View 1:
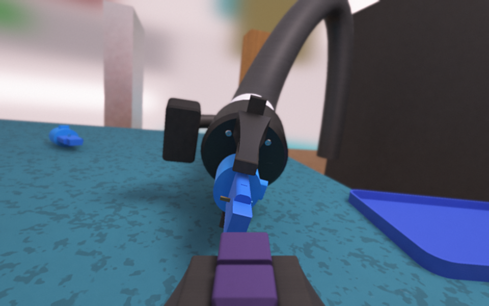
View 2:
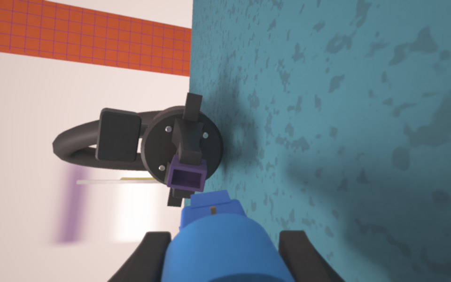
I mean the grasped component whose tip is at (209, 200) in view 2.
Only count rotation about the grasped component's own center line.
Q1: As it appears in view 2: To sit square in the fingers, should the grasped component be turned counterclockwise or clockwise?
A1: clockwise

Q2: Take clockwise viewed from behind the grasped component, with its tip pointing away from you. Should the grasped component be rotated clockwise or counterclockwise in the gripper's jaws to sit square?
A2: clockwise

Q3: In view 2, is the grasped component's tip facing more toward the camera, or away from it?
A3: away

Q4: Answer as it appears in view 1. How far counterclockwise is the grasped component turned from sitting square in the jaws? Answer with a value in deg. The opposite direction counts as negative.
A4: -5

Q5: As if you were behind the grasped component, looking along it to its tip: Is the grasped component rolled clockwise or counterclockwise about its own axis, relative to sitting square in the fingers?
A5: counterclockwise
